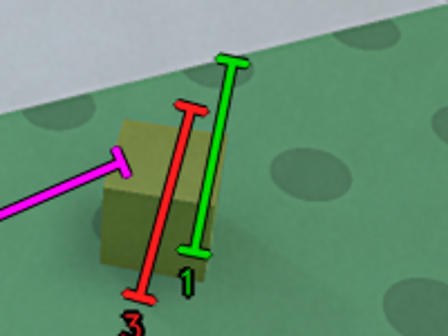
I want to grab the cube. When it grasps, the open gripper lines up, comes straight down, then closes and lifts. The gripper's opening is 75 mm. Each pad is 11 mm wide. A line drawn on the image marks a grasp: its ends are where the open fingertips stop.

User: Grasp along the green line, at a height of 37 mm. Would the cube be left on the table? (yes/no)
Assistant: yes
